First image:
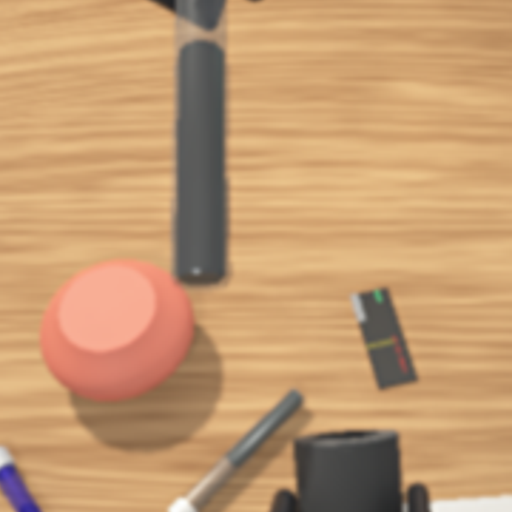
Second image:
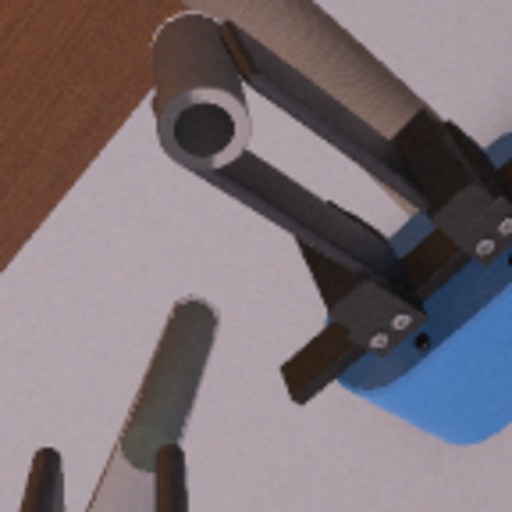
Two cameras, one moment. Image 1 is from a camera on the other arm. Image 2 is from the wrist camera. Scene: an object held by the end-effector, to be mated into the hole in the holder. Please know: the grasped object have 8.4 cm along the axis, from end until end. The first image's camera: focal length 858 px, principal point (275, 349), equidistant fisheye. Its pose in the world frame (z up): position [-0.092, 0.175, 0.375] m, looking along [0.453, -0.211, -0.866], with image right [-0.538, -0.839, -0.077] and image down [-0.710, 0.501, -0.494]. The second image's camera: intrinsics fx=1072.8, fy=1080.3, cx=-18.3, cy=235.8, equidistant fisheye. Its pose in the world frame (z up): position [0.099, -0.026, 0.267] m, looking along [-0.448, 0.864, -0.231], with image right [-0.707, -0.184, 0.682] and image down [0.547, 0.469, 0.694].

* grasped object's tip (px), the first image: (201, 282)
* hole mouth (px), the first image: (345, 435)
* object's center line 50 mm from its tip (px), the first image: (201, 39)
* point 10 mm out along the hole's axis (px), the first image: (341, 379)
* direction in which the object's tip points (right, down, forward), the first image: [0.03, 0.96, -0.28]
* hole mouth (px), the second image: (204, 130)
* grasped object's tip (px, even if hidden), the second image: (195, 317)
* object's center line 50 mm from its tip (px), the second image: (142, 461)
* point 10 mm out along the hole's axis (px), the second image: (207, 154)
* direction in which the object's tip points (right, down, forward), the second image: [0.33, -0.37, 0.87]
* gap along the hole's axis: 28 mm
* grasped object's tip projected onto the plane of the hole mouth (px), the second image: (188, 235)
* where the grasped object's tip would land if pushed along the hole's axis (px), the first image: (214, 453)
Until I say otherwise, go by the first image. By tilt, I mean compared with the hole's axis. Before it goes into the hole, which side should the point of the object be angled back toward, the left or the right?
It should be angled back toward the right.
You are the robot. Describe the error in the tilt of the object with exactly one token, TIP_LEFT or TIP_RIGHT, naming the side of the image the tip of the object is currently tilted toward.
TIP_LEFT
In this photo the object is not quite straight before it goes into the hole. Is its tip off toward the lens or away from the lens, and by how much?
Toward the lens, 17°
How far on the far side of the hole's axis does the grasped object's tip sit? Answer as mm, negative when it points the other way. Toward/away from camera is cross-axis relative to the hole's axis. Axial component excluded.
-12
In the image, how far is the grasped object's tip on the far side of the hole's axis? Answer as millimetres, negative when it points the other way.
-12
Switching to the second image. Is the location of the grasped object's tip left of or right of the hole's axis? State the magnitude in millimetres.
left, 6 mm
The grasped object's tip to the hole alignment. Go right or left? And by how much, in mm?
right, 6 mm
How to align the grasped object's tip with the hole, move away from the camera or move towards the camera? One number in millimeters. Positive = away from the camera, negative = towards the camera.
-25
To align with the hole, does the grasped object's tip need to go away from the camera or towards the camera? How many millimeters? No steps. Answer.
towards, 25 mm
